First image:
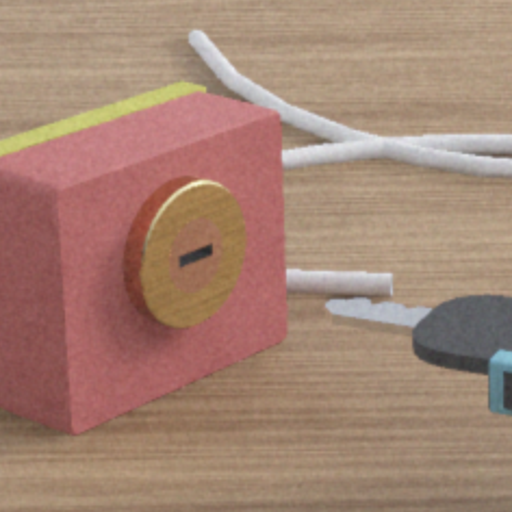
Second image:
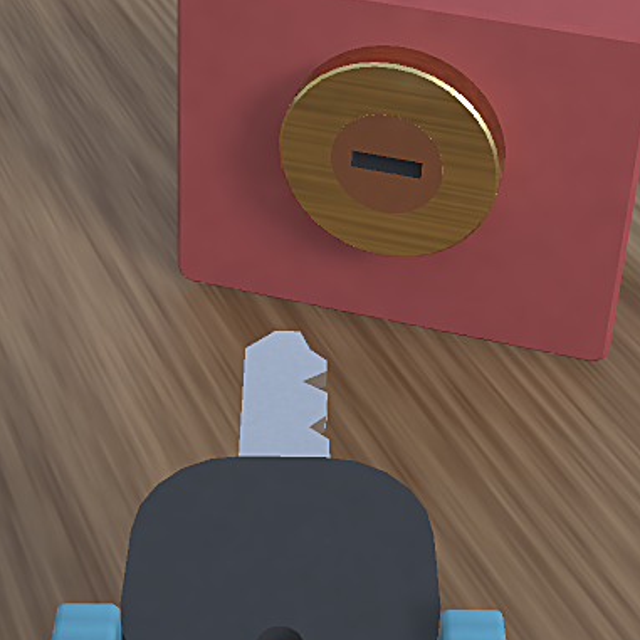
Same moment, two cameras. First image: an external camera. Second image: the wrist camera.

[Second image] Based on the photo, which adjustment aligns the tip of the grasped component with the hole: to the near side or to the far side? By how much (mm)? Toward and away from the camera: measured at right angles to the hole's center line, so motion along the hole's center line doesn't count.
1.6 mm to the near side
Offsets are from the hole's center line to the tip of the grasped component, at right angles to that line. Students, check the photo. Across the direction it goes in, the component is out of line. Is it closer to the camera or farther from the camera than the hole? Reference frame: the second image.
Farther
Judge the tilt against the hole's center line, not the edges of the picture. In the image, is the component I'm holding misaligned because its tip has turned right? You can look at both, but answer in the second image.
No
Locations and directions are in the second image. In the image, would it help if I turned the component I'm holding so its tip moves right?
Yes
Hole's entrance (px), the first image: x=195, y=255
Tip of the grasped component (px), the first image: x=328, y=307
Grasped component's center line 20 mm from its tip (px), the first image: x=427, y=323
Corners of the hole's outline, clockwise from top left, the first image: x=178, y=256, x=212, y=243, x=212, y=254, x=179, y=268
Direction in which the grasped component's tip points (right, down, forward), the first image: [-0.90, -0.12, 0.42]
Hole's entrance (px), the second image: x=386, y=164
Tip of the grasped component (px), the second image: x=287, y=338
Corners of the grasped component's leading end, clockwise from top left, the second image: x=275, y=330, x=300, y=331, x=299, y=346, x=275, y=345
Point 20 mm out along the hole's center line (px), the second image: x=349, y=251
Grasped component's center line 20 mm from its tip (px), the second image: x=284, y=471
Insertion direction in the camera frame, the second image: [0.25, -0.44, 0.86]
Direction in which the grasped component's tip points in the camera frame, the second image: [-0.01, -0.46, 0.89]
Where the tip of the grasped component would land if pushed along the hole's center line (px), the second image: x=365, y=166
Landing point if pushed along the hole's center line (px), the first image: x=186, y=263
